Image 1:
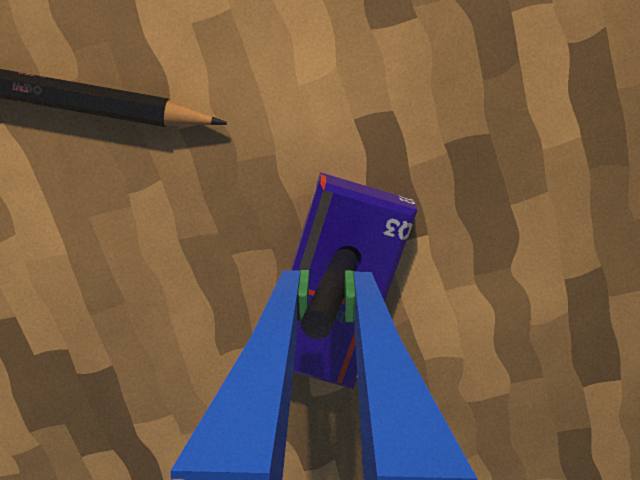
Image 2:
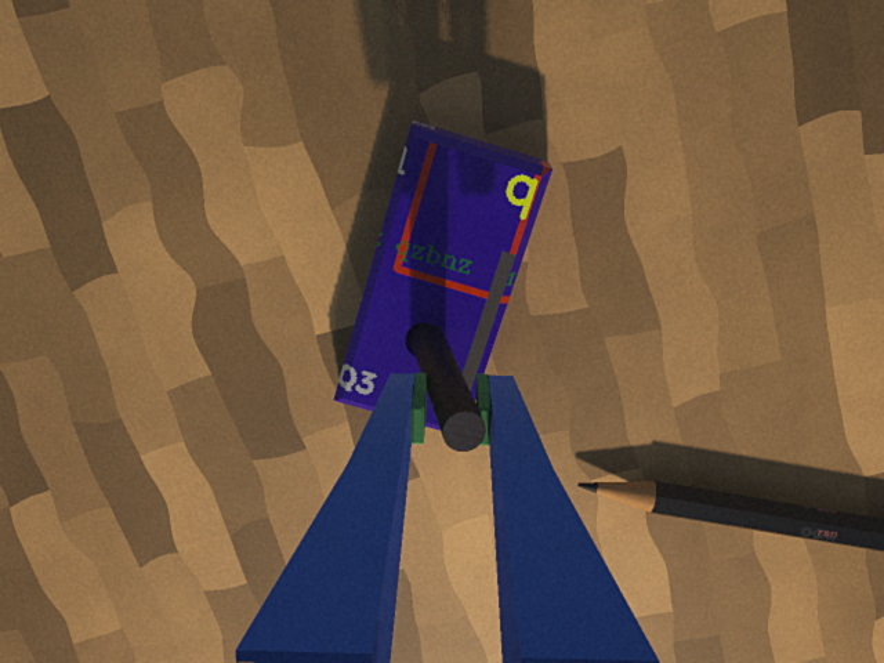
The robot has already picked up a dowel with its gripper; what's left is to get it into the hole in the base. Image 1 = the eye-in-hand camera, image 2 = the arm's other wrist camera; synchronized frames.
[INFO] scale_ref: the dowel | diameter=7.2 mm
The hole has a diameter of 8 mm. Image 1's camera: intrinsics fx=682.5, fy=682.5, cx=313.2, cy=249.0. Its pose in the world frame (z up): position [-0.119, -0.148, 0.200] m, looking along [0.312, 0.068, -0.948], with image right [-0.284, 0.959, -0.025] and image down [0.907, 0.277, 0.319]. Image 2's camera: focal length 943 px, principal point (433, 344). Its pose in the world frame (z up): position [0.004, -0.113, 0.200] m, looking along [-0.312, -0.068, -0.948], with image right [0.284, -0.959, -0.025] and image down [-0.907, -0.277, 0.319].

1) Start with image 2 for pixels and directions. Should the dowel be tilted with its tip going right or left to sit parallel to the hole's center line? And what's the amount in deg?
right, 9°

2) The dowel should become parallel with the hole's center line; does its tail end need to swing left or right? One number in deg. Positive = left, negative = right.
+9

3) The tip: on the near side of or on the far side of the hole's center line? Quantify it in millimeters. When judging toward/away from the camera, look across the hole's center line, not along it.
near side, 0.4 mm

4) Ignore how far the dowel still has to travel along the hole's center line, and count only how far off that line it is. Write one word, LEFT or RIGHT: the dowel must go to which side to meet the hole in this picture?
LEFT

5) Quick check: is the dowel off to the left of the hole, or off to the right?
It's off to the right.
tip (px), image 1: (344, 260)
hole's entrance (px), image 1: (347, 258)
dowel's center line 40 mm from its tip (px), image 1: (320, 314)
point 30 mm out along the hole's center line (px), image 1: (350, 298)
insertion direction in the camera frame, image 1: [0.03, -0.32, 0.95]
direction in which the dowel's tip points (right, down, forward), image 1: [0.18, -0.30, 0.94]
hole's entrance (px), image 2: (424, 340)
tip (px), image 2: (428, 340)
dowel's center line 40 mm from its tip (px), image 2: (458, 417)
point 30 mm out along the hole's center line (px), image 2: (418, 393)
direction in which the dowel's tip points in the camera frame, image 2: [-0.13, -0.33, 0.94]
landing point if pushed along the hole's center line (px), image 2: (428, 339)
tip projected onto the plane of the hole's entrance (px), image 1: (344, 259)
